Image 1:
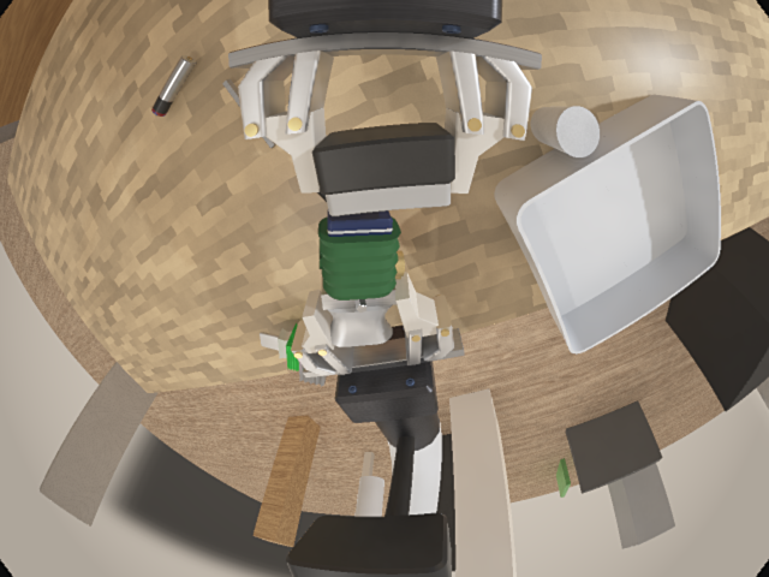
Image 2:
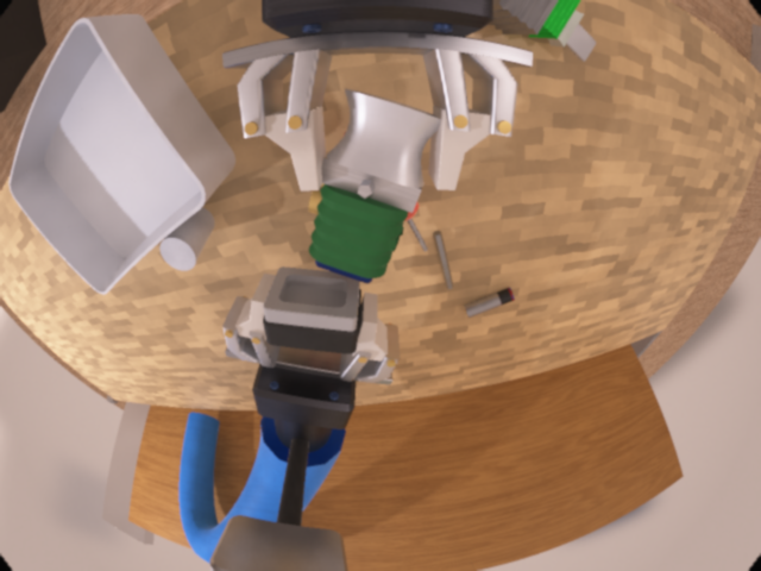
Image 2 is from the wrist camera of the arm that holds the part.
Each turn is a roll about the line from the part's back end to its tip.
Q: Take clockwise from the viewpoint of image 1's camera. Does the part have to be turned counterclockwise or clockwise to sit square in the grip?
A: Clockwise
